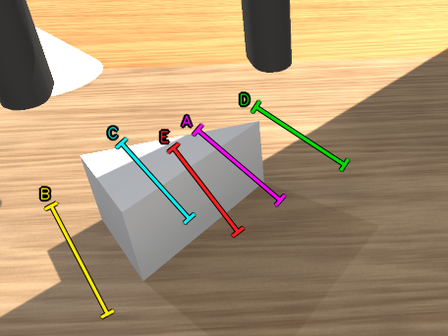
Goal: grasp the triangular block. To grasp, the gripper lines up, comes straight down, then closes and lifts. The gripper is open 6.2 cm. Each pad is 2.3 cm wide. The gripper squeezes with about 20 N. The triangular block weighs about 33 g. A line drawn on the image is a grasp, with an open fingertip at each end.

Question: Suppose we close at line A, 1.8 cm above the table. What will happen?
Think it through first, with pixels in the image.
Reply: Open fingertips: (197, 129) and (280, 200)
Way in: clear.
The fingers overlap it by 1.2 cm from their tips.
Width at the pads: 1.2 cm
Once gripped, the pads press on it about 20° from head-on.
Weight: about 33 g
Center of mass: (167, 192), 2.6 cm horizontally from the middle of where it's gripped
The pads can hold that.
Answer: It's held firmly, and lifts cleanly.
